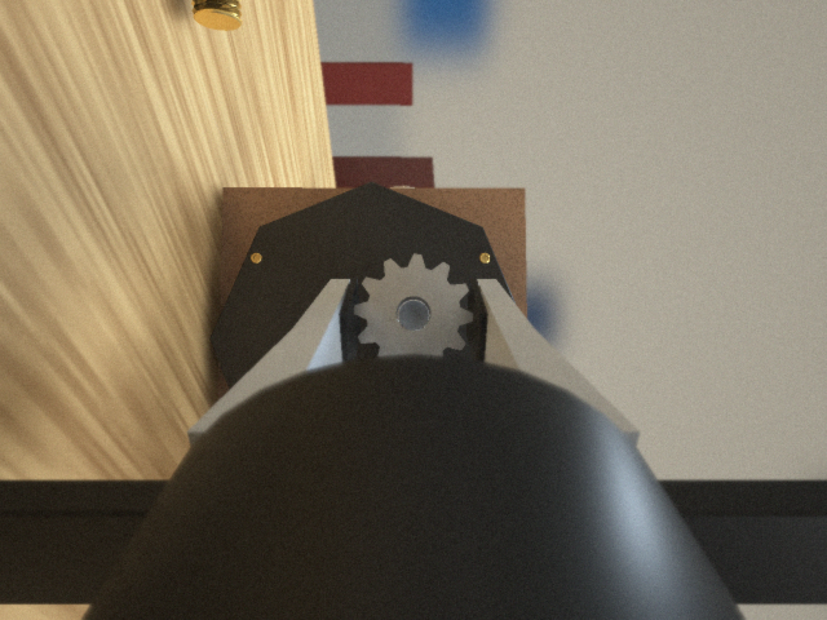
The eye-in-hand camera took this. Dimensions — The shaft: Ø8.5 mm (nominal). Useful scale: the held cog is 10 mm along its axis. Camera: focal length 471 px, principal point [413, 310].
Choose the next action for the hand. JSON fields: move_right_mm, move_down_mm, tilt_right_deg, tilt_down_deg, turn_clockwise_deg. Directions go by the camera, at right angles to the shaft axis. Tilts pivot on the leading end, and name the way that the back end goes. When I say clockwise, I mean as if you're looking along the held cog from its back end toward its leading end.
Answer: {"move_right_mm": 0.1, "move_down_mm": -0.1, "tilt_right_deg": 0, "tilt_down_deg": 0, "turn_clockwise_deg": 0}

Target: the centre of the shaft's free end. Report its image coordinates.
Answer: [413, 315]

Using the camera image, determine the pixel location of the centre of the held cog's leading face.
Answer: [413, 315]

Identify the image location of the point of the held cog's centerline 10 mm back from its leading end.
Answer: [413, 313]

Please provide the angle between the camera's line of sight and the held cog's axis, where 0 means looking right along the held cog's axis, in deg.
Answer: 3°

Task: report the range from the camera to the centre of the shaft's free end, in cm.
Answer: 13.3 cm

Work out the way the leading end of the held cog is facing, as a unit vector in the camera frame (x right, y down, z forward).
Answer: [-0.01, 0.06, 1.00]

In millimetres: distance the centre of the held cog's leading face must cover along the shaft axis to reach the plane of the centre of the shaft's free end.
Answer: Hard to tell from nearly end-on: roughly 0 to 8 mm. A side view would help.

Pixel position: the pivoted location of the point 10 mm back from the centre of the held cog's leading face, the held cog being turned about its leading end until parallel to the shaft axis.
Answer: [413, 313]

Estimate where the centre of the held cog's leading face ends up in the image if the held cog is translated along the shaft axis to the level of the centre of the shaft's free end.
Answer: [413, 315]

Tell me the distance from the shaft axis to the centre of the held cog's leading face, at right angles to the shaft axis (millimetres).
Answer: 0 mm
